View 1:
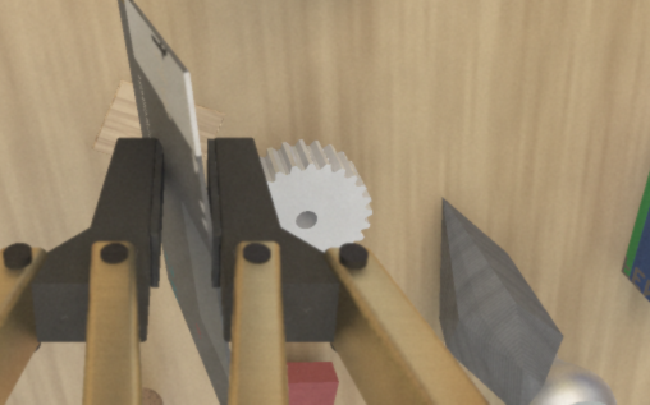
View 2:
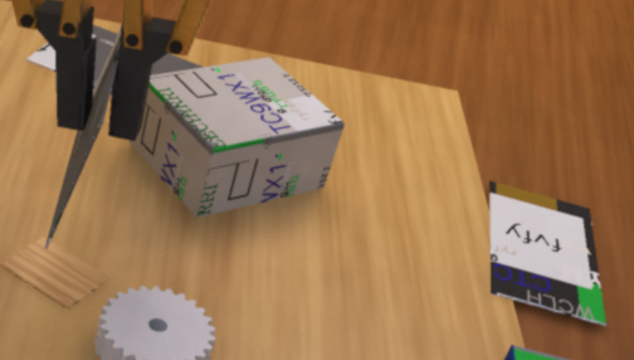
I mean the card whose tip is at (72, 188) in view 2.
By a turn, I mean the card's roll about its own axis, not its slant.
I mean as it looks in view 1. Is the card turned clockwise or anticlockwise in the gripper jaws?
anticlockwise

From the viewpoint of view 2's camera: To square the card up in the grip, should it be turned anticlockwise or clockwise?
anticlockwise

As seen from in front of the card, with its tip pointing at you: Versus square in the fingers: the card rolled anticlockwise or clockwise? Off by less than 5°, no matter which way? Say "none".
clockwise

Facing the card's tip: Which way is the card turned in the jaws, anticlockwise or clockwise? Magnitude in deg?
clockwise, 17°
